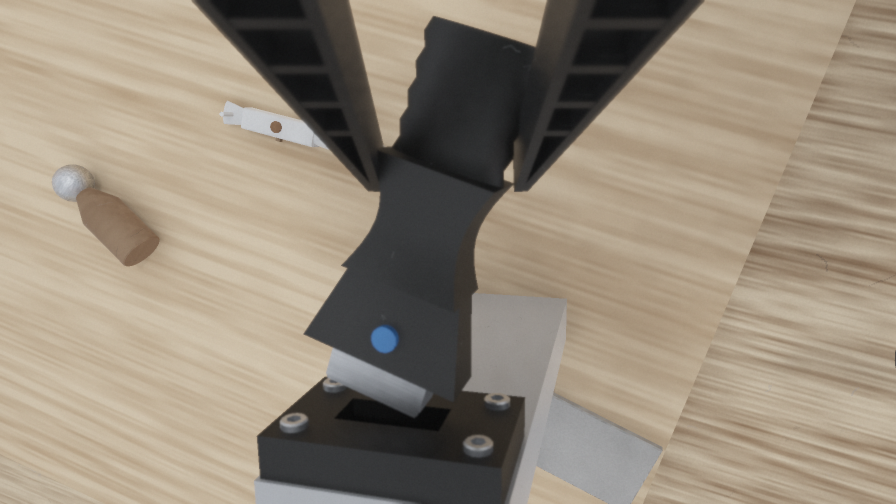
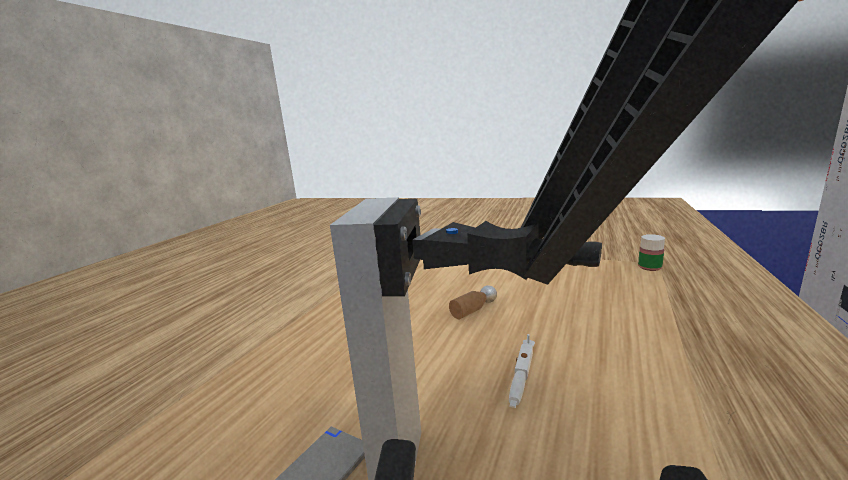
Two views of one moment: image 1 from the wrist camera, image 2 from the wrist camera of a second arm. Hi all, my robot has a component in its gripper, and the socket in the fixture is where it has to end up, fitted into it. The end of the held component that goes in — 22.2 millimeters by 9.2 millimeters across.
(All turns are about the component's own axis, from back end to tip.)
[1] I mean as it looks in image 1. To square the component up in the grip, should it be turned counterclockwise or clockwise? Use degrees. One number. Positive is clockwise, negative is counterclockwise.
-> -18
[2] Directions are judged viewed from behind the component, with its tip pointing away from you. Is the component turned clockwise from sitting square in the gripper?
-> Yes
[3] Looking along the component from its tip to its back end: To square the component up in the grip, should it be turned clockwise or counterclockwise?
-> Clockwise
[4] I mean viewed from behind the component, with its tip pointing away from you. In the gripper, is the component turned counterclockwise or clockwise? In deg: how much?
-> 18° clockwise
